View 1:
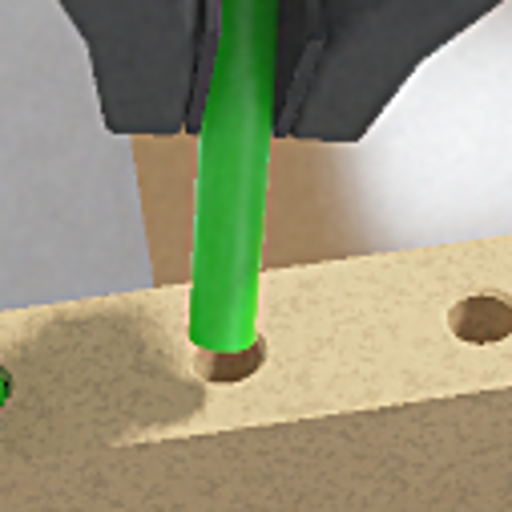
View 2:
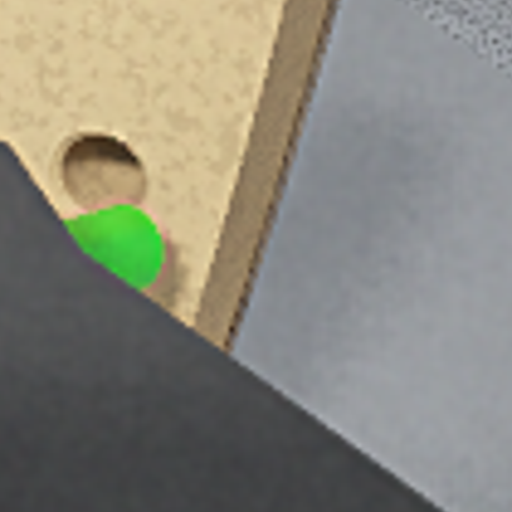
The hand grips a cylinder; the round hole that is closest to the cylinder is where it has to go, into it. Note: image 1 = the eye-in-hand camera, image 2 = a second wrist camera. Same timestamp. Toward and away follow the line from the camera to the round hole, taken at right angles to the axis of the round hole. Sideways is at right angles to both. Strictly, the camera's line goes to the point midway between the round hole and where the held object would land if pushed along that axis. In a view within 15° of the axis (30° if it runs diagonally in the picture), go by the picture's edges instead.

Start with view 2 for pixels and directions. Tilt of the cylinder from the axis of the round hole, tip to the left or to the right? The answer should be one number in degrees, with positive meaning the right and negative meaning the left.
20.3
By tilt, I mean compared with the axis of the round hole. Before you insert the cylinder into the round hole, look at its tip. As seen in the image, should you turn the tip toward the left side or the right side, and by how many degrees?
The left side, 20.3 degrees
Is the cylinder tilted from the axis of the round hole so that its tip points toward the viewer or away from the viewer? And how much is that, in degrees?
6.0 deg away
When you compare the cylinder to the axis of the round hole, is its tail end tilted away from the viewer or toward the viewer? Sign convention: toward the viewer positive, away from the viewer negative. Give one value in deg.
6.0
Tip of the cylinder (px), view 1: x=221, y=336
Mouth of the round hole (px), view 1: x=226, y=353
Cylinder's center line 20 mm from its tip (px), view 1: x=231, y=186
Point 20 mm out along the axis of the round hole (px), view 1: x=205, y=240
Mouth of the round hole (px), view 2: x=99, y=181
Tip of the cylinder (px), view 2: x=126, y=248
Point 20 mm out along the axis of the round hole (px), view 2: x=23, y=276
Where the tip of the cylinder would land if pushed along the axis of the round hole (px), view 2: x=158, y=203
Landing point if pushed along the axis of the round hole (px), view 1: x=231, y=389
